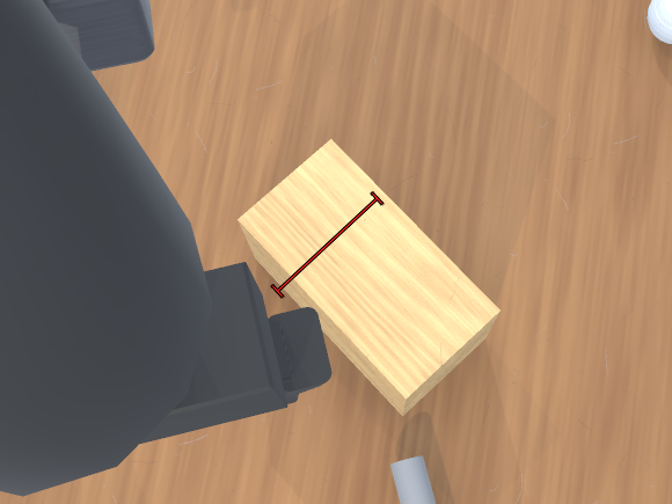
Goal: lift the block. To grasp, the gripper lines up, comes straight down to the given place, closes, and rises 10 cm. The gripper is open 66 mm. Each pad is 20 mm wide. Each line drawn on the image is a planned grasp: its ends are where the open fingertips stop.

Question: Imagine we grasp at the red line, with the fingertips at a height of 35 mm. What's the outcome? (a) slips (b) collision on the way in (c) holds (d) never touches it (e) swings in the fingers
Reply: c
